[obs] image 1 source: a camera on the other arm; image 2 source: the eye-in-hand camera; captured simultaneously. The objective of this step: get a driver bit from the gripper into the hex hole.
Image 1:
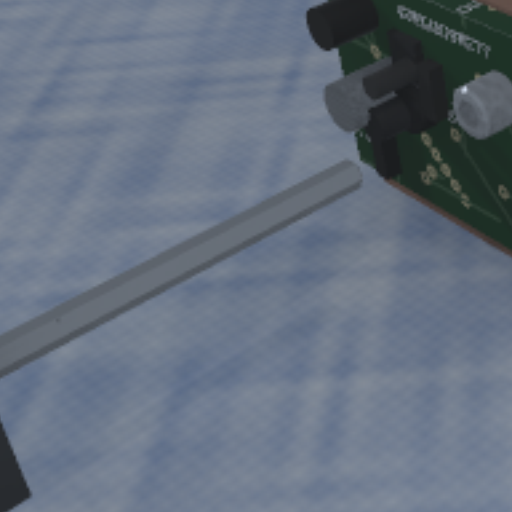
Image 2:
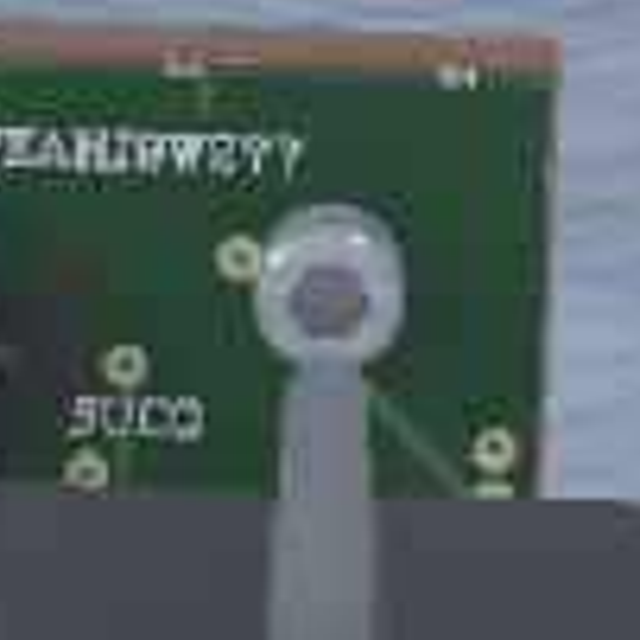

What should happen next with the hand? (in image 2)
It's lined up and straight, so push it straight in.
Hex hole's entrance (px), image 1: [468, 114]
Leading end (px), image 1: [355, 172]
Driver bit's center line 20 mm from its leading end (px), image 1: [181, 262]
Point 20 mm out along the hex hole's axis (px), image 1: [318, 192]
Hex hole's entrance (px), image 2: [329, 302]
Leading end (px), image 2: [326, 390]
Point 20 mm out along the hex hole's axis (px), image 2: [325, 424]
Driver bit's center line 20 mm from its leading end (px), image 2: [322, 532]
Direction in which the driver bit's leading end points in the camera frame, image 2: [-0.02, -0.26, 0.97]
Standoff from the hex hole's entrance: 15.4 mm
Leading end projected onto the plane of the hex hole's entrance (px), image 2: [329, 299]
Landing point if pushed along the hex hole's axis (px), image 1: [468, 113]
